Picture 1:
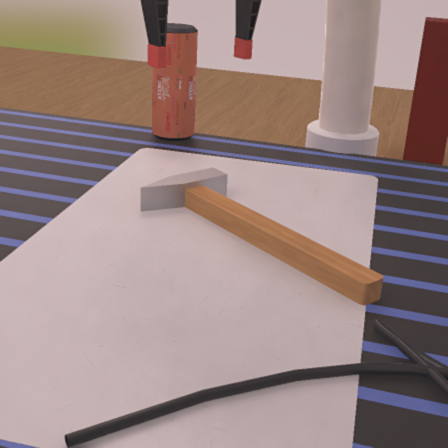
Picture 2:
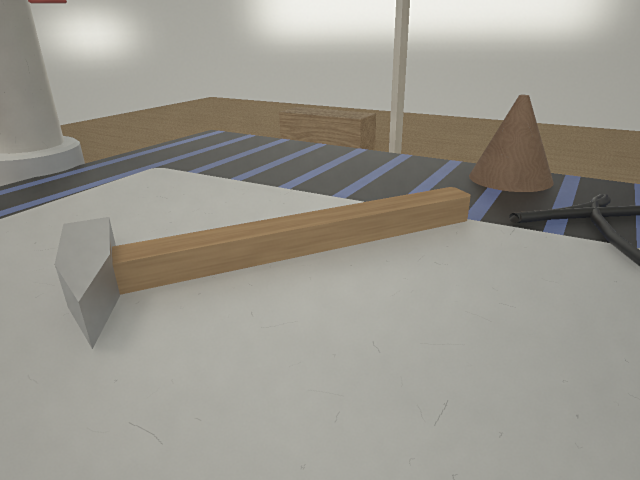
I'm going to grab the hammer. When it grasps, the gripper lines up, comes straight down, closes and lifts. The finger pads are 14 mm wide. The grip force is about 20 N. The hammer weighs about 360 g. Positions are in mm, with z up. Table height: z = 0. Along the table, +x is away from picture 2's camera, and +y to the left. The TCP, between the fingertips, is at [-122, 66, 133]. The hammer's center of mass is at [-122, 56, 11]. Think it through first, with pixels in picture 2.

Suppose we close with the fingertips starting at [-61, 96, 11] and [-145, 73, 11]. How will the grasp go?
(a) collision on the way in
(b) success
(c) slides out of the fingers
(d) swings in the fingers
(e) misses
Open fingertips: [100, 219] and [69, 287]
Their height above the table: 11 mm
Way in: a finger hits the hammer at [76, 270].
Answer: a
